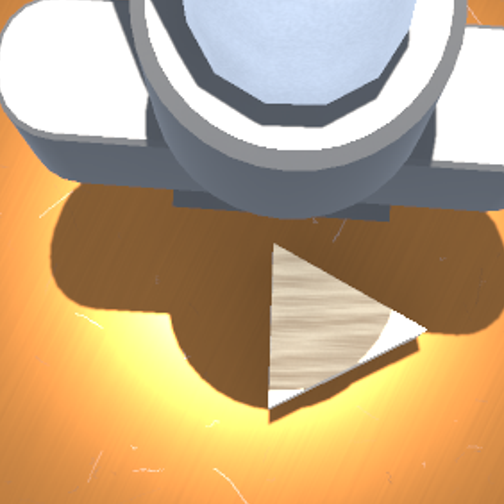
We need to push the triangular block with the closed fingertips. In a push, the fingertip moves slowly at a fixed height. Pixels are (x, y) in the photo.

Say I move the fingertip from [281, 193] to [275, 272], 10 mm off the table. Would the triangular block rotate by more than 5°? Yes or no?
Yes
